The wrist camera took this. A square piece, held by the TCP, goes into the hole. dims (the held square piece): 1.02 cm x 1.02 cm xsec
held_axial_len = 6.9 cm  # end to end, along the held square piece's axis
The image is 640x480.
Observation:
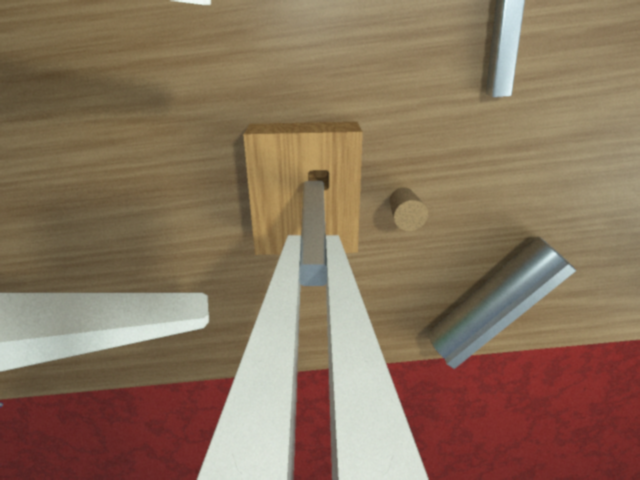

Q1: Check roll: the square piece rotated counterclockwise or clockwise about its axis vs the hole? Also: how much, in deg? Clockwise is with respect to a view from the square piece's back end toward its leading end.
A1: 1 degree clockwise
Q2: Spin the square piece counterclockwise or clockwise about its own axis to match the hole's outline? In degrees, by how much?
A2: 1 degree counterclockwise
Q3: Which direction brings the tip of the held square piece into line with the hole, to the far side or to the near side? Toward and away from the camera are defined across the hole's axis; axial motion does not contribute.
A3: near side
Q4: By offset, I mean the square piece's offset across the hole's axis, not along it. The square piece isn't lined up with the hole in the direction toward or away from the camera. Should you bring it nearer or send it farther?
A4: Nearer
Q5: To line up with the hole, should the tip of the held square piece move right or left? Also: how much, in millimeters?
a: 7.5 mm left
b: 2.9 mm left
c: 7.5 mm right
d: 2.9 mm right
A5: d
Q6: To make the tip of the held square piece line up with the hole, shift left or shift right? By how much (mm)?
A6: 2.9 mm right
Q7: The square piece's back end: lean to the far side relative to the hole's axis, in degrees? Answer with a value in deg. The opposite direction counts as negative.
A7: 6
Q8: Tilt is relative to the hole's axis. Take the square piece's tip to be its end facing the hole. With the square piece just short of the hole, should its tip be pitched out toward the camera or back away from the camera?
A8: Back away from the camera
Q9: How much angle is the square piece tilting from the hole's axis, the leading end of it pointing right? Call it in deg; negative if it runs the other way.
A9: 1
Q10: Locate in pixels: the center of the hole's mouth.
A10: (318, 180)
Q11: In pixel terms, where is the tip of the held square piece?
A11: (313, 190)
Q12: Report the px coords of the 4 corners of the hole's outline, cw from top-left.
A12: (307, 170), (329, 169), (329, 190), (308, 190)
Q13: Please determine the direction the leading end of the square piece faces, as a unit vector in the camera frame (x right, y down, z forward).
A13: [0.00, -0.56, 0.83]
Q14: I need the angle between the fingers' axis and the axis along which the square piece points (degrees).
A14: 0
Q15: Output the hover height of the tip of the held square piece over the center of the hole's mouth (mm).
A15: 4.4
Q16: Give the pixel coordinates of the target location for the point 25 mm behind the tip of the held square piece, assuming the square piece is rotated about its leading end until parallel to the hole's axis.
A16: (314, 210)
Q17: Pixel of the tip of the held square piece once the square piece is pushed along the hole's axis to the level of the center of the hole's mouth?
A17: (313, 187)
